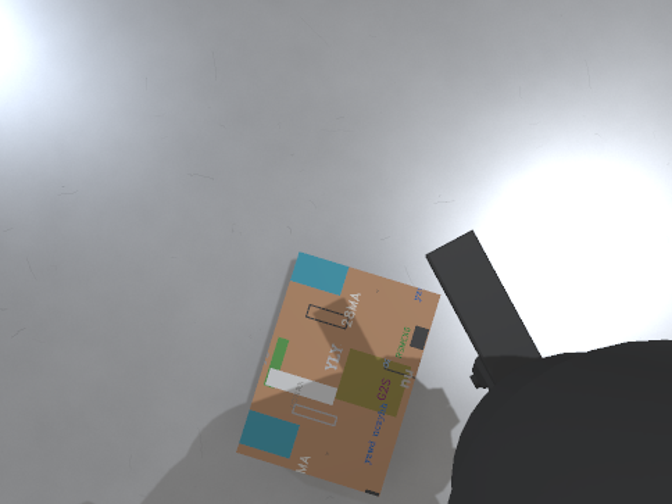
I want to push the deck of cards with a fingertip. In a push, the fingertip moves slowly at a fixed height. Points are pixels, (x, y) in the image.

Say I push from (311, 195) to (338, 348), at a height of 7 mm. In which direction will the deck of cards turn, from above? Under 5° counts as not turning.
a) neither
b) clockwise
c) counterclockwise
a

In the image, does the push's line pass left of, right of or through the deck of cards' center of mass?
Through it

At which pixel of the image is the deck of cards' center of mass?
(341, 370)

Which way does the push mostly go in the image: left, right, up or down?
down
